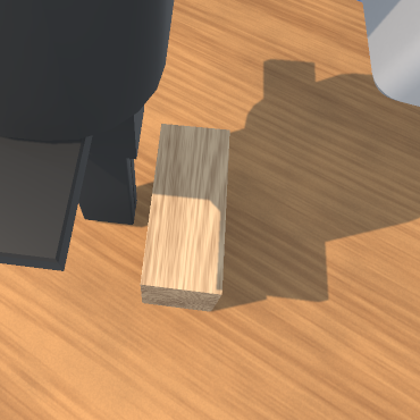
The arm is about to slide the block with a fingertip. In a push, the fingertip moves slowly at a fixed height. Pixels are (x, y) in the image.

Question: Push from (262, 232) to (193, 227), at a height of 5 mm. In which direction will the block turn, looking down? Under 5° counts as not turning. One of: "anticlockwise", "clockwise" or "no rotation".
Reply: no rotation
